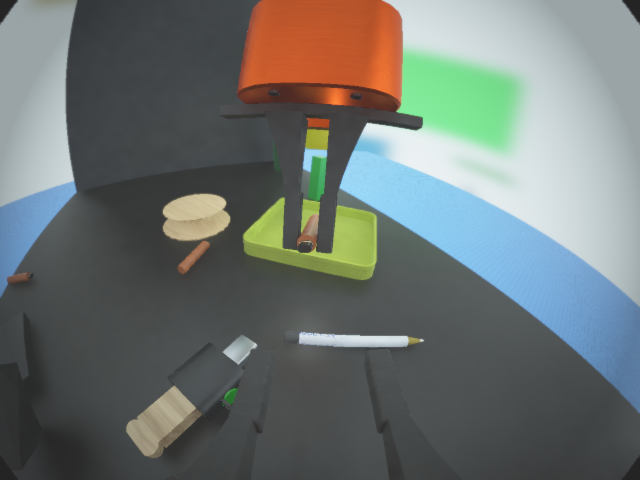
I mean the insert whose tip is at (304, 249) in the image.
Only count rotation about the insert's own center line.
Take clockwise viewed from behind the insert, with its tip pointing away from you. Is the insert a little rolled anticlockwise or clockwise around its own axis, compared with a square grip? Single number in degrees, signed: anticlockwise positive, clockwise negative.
-9
